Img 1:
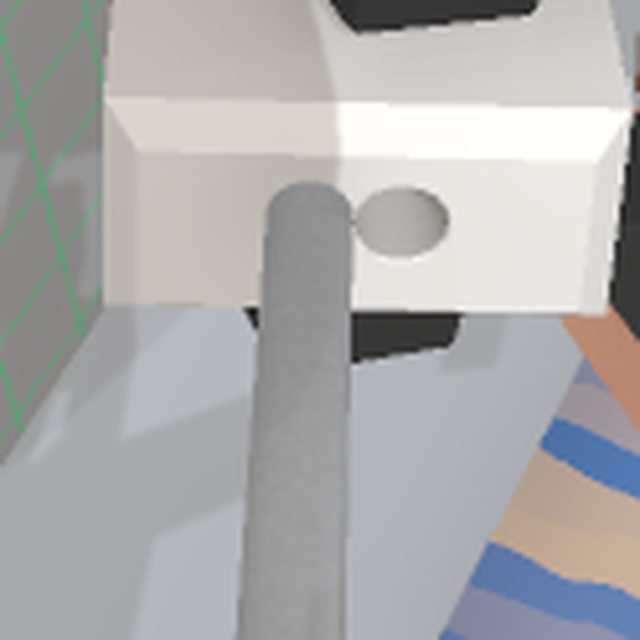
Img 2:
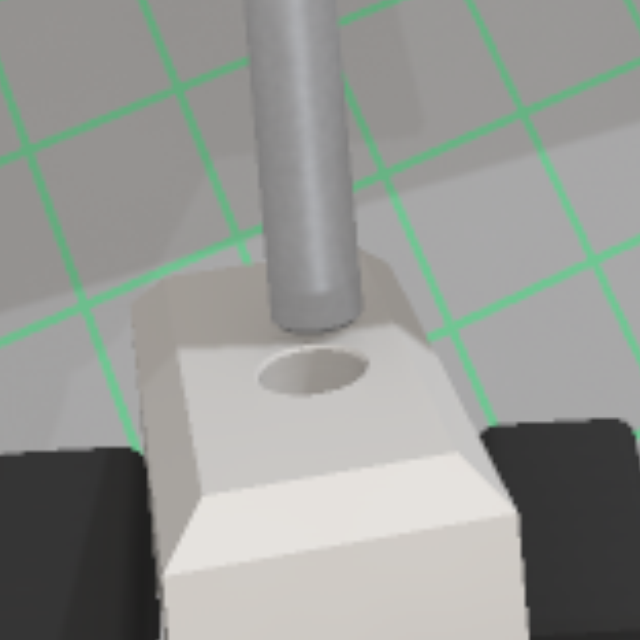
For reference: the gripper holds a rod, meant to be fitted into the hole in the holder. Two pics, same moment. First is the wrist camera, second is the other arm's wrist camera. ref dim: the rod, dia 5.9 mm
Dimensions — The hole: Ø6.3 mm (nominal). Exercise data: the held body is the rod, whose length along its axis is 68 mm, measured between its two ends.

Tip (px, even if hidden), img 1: [310, 211]
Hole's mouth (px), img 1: [401, 225]
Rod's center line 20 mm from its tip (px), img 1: [299, 438]
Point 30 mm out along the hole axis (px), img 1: [430, 595]
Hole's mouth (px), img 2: [311, 368]
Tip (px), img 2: [317, 319]
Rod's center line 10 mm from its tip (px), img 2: [303, 161]
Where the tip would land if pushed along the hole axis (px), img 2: [317, 323]
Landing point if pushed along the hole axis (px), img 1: [309, 208]
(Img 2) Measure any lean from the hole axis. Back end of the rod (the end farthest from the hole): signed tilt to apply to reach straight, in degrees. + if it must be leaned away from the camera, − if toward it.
-3°
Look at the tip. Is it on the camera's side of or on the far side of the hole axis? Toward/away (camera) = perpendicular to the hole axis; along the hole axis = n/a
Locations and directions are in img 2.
Far side
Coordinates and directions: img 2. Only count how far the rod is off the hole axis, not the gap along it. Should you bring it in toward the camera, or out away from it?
In toward the camera
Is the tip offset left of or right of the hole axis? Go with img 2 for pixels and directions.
Right
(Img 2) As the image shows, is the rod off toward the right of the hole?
Yes
